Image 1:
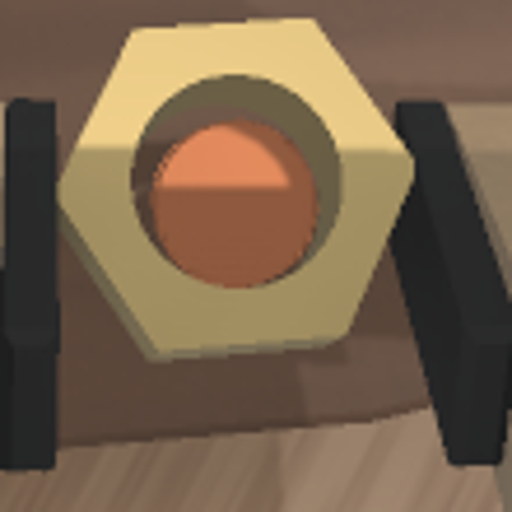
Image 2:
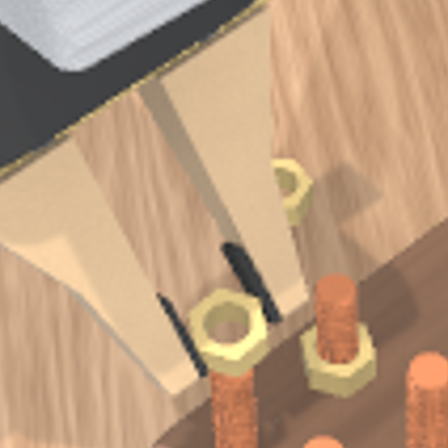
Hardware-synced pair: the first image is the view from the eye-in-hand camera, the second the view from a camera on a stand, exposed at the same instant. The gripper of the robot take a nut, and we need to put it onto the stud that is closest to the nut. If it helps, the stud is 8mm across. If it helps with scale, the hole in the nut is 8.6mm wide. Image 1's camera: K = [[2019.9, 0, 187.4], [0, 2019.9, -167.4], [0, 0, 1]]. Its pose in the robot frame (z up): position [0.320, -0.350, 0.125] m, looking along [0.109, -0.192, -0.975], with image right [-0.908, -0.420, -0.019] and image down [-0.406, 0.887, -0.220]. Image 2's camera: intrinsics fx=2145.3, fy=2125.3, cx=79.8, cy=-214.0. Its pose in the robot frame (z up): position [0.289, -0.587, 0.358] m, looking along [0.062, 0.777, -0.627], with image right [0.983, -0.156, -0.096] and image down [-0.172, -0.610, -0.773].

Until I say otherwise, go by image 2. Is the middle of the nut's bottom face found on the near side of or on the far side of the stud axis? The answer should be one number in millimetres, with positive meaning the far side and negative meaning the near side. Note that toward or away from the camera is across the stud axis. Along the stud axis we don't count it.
1
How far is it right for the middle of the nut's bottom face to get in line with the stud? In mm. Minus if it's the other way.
0
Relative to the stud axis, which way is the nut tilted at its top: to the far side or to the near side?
Near side
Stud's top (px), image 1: (235, 202)
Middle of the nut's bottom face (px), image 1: (221, 202)
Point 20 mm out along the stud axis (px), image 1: (237, 180)
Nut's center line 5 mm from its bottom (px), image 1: (232, 186)
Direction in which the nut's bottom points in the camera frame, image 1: [-0.08, 0.31, 0.95]
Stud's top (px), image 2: (230, 369)
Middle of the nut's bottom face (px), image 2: (230, 342)
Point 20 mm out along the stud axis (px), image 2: (224, 301)
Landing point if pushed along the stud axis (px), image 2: (232, 366)
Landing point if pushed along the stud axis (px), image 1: (221, 209)
